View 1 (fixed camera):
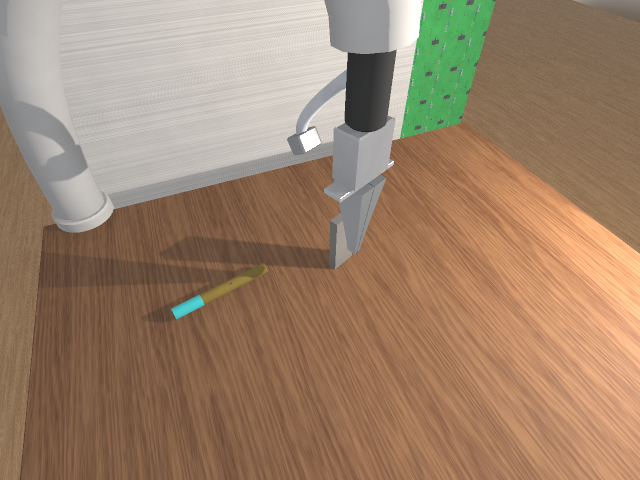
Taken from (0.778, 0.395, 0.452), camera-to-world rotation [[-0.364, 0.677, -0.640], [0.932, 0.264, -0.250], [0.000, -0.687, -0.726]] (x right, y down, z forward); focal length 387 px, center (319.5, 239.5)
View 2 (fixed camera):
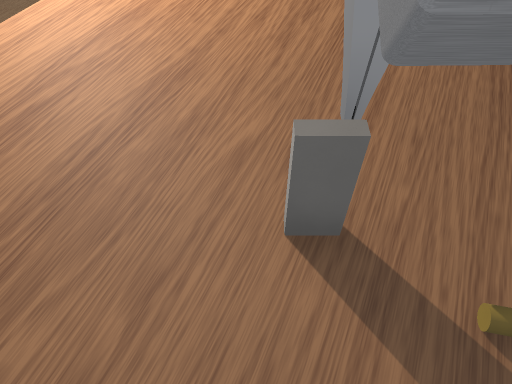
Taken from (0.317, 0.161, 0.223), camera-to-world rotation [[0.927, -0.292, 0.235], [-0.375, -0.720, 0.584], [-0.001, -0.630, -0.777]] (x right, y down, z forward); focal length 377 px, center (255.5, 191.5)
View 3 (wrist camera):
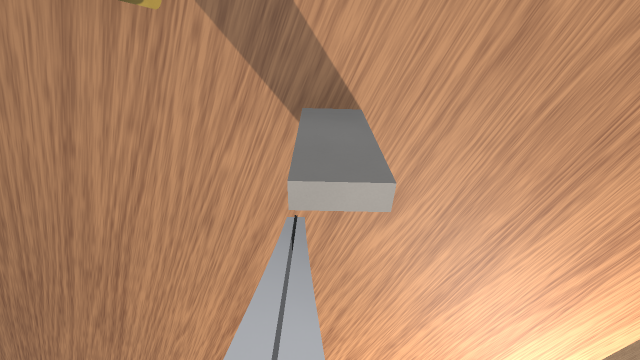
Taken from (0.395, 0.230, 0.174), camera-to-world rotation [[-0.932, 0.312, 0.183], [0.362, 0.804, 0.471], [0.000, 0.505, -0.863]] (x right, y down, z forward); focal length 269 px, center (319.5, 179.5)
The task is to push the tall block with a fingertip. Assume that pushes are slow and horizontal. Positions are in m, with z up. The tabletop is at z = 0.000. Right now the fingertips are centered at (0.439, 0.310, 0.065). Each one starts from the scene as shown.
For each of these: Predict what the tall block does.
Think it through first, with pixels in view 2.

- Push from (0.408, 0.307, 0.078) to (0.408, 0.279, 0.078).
Center of mass: (319, 185)
Path: (307, 122) to (331, 154)
The push is 0.078 m up, and the edge of the base is 0.007 m past the center of mass.
Tipping takes table friction over about 0.1, and most tables have more.
Answer: It starts to tip over.

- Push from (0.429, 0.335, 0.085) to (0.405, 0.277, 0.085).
Center of mass: (319, 185)
Path: (319, 77) to (330, 148)
The push is 0.085 m up, and the edge of the base is 0.006 m past the center of mass.
Tipping takes table friction over about 0.1, and most tables have more.
Answer: It starts to tip over.
